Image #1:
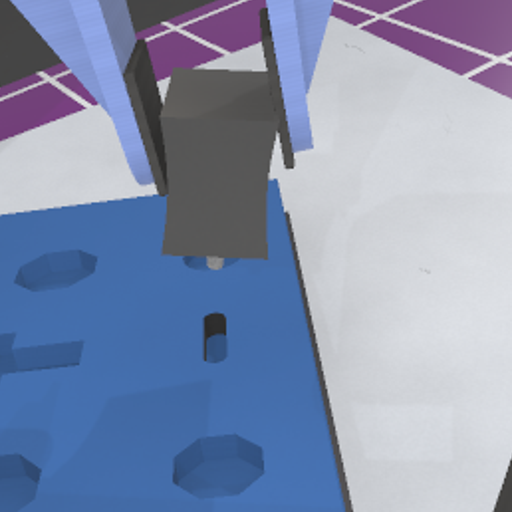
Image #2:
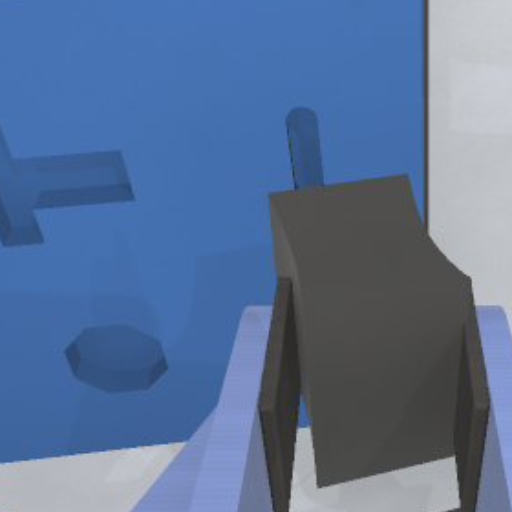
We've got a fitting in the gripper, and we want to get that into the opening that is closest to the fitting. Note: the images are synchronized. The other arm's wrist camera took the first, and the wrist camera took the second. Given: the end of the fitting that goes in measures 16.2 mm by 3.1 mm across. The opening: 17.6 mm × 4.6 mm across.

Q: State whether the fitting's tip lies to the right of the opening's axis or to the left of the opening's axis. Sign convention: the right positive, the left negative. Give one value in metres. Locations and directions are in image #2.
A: 0.0027

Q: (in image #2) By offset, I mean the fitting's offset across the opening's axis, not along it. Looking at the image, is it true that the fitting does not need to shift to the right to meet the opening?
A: Yes

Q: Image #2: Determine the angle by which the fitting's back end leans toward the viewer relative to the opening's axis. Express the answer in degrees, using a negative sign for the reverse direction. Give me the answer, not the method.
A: 1

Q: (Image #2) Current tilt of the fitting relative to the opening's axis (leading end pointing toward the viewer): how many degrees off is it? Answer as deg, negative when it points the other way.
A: -1

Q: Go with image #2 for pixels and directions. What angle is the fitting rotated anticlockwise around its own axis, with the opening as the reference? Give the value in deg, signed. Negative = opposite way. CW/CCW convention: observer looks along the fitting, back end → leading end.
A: -2

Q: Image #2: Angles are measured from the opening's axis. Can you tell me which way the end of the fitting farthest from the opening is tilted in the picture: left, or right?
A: Right

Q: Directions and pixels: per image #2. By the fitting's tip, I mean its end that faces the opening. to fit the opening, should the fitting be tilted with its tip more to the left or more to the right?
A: right

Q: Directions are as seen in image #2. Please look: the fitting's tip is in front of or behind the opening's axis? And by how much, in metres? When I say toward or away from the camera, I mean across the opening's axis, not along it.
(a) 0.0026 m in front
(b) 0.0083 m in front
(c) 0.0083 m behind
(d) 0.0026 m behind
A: d

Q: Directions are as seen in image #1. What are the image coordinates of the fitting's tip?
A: [215, 252]

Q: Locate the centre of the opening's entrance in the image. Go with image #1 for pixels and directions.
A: [214, 336]

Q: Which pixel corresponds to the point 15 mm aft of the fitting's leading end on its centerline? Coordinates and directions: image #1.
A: [219, 168]

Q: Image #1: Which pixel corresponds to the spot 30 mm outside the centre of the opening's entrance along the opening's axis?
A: [191, 187]

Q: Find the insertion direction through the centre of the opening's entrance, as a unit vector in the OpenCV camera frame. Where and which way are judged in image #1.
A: [0.13, 0.78, 0.61]

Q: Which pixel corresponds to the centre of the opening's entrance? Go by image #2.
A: [306, 160]

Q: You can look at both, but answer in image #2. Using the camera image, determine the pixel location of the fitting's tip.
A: [332, 248]

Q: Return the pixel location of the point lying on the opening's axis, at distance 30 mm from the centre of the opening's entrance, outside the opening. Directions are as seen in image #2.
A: [314, 288]

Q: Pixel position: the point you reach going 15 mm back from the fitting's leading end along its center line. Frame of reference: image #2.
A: [360, 320]

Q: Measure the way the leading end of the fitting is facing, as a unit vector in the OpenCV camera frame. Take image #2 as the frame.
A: [-0.29, -0.58, 0.76]

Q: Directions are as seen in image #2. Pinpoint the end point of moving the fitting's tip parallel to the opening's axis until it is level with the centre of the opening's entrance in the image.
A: [325, 173]

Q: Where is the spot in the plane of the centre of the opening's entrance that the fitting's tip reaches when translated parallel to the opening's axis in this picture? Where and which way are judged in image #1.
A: [228, 342]
